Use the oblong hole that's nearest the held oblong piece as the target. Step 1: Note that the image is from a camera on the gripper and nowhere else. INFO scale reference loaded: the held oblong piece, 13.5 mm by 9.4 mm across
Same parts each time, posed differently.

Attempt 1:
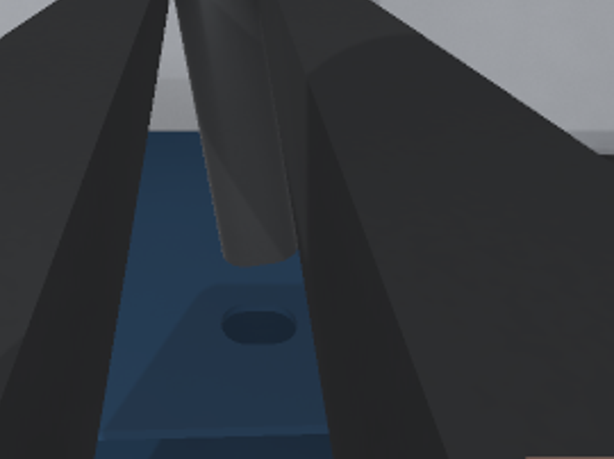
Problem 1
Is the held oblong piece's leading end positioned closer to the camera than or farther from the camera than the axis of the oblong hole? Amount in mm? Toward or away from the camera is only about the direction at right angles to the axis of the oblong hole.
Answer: closer, 3.6 mm
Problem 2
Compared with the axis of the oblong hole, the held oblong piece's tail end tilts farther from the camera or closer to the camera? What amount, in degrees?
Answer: closer, 1 deg
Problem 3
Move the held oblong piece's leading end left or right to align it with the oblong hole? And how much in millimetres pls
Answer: right, 0.1 mm

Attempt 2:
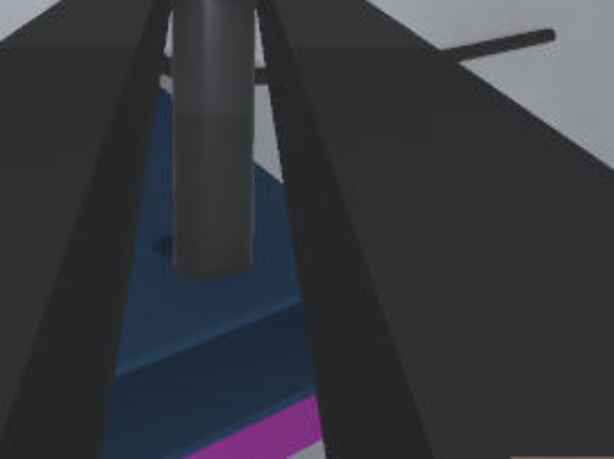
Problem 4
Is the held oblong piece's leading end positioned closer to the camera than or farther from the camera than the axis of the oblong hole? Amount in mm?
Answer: closer, 6.9 mm
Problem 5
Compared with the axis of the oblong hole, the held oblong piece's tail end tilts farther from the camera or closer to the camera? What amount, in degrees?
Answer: 0 deg
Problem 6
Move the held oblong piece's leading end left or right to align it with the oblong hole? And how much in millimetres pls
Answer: left, 4.0 mm

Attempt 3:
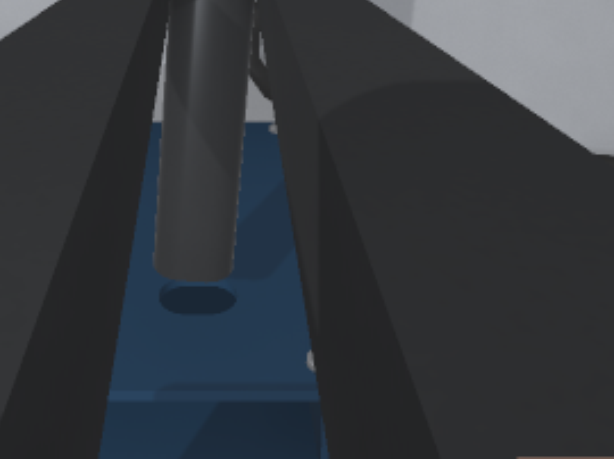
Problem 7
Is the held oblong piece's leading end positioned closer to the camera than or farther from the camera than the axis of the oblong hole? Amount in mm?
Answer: closer, 6.3 mm
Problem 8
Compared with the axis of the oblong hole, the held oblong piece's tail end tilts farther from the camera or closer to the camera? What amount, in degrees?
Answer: farther, 1 deg
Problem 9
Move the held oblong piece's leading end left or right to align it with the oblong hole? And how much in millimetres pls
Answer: right, 0.8 mm

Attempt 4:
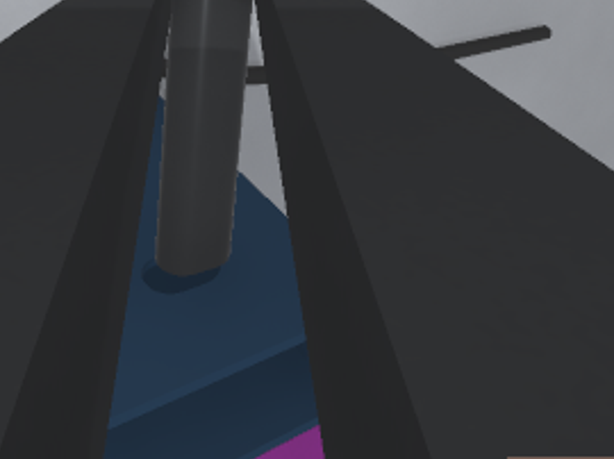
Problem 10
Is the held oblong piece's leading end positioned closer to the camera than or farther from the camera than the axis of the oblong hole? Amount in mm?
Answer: farther, 0.2 mm
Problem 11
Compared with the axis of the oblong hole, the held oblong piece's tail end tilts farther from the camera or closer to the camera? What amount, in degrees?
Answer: farther, 1 deg
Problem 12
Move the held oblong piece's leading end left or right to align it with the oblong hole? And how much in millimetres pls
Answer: left, 1.9 mm

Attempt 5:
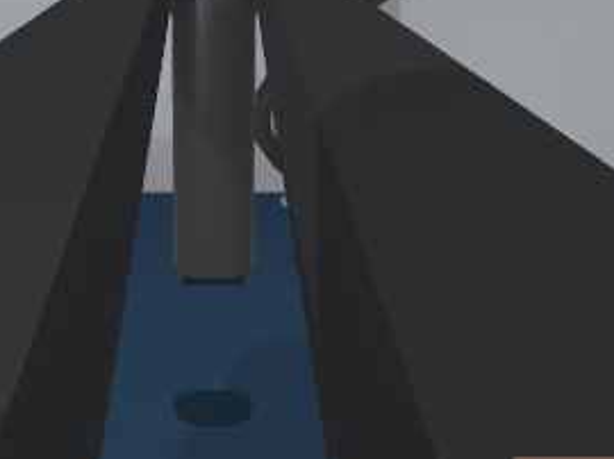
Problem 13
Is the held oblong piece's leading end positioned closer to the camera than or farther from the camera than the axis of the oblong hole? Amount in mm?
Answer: 0.0 mm
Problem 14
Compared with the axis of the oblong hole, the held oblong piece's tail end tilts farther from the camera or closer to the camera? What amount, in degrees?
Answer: 0 deg
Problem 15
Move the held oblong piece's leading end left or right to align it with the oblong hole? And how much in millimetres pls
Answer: 0.0 mm

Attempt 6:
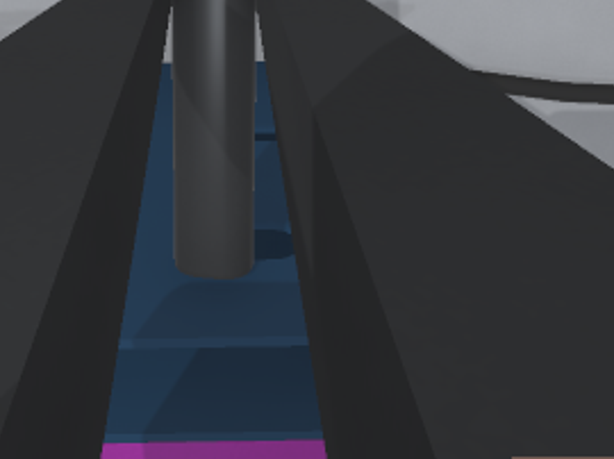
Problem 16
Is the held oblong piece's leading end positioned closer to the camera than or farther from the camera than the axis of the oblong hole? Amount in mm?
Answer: closer, 6.5 mm
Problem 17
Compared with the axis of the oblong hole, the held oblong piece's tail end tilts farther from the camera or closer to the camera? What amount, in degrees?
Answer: farther, 5 deg
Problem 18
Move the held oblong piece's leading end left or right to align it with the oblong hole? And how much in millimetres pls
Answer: right, 8.5 mm
